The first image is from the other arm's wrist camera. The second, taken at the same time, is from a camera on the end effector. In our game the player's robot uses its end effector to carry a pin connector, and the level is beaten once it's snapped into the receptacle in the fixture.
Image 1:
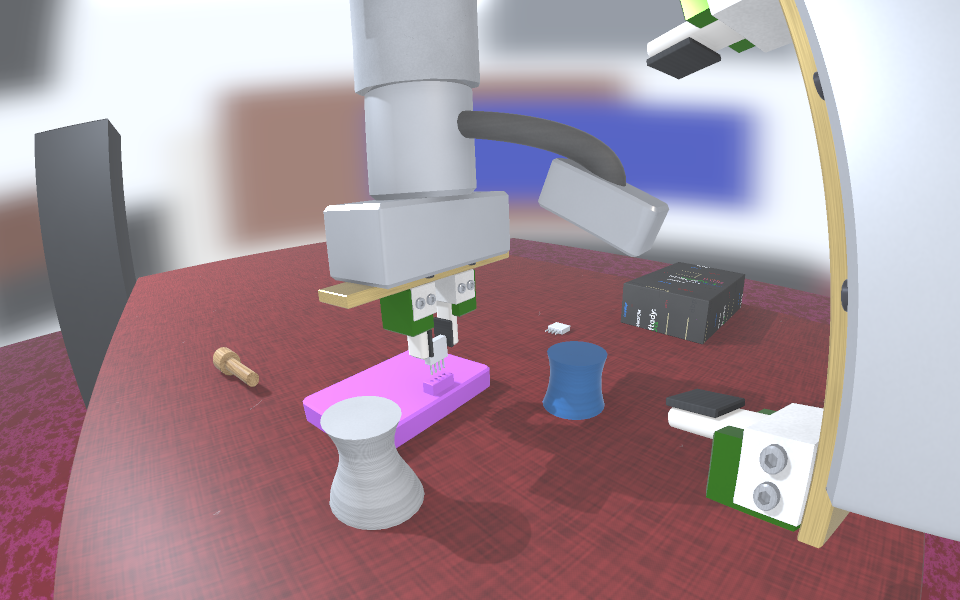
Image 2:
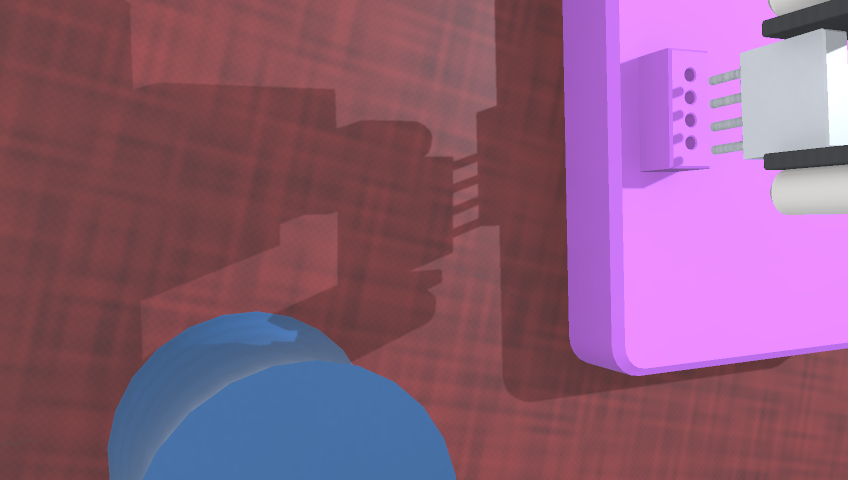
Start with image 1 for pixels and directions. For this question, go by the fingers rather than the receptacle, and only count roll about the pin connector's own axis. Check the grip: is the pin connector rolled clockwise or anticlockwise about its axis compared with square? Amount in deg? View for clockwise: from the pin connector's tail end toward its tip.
0.0°

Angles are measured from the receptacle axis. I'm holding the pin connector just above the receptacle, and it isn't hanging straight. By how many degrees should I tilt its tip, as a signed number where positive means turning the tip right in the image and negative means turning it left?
-1.9°

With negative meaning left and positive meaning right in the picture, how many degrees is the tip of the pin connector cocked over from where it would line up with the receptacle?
1.9°

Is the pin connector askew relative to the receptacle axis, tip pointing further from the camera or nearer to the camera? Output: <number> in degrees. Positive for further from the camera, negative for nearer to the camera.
+0.5

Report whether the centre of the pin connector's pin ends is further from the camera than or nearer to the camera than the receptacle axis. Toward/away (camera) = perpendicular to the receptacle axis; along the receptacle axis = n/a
Further

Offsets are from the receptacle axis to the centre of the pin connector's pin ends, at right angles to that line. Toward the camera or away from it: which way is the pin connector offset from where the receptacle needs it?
Away
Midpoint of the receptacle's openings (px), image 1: (438, 377)
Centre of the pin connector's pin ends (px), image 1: (437, 371)
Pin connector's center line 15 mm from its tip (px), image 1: (435, 348)
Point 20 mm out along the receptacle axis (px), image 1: (436, 346)
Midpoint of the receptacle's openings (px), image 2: (690, 108)
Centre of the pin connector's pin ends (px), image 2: (713, 115)
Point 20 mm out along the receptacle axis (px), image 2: (803, 86)
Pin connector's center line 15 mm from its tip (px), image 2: (800, 96)
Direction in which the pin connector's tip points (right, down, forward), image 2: [-0.40, 0.01, 0.91]
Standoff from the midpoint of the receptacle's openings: 3 mm
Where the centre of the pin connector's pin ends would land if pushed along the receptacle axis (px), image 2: (697, 118)
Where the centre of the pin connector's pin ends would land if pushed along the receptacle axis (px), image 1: (438, 375)

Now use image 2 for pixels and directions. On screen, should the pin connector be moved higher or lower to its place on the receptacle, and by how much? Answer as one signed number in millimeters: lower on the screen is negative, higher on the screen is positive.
+2 mm

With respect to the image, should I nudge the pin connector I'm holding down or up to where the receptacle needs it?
up
